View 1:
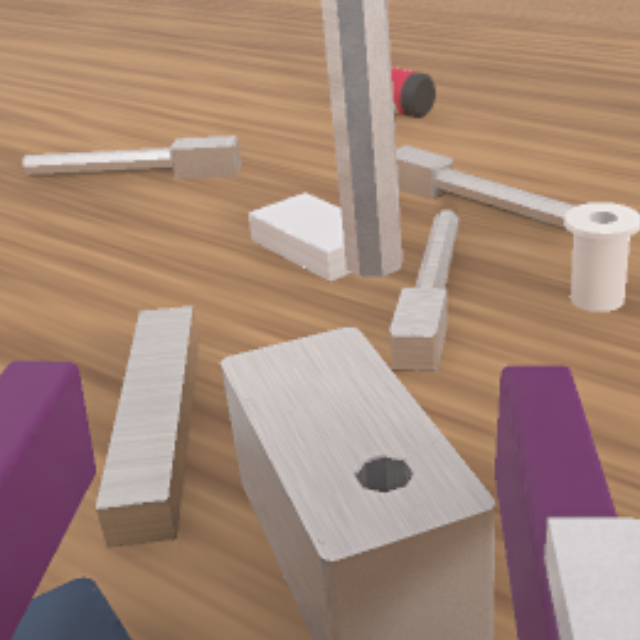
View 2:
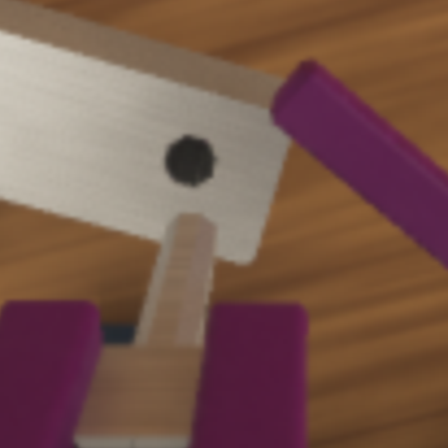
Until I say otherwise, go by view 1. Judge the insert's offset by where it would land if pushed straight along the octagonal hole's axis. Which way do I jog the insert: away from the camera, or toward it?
away
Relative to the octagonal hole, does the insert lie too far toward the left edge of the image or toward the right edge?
It lies too far toward the right edge.
